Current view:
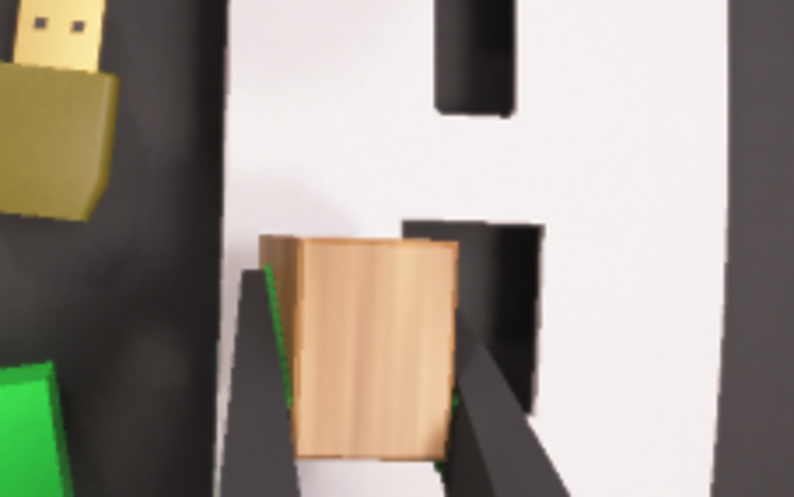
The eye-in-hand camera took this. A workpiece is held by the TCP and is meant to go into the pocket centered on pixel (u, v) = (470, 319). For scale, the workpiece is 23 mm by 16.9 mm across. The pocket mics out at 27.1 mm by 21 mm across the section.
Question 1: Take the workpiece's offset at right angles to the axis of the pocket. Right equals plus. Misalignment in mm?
-22.4 mm
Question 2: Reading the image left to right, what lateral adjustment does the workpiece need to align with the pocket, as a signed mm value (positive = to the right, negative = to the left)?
+22.4 mm
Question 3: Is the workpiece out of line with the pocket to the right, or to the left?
left
